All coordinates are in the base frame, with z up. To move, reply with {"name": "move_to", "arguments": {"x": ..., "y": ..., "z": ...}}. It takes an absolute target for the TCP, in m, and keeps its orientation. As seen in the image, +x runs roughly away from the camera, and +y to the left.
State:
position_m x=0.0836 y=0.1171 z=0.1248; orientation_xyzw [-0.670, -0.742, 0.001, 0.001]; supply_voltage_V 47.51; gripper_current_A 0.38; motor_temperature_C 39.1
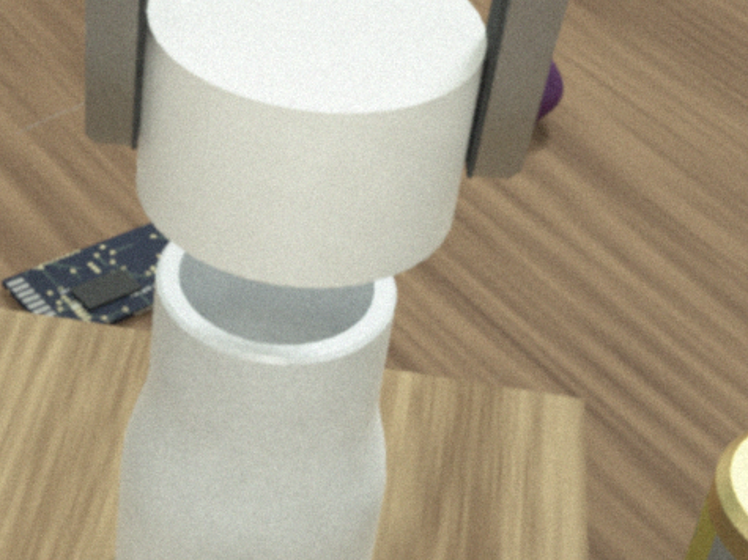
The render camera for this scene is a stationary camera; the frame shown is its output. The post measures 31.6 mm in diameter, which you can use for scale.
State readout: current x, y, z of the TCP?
x=0.0836 y=0.1171 z=0.1248

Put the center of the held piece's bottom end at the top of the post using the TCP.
{"name": "move_to", "arguments": {"x": 0.0971, "y": 0.1185, "z": 0.0998}}

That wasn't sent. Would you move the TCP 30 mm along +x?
{"name": "move_to", "arguments": {"x": 0.1136, "y": 0.1171, "z": 0.1248}}
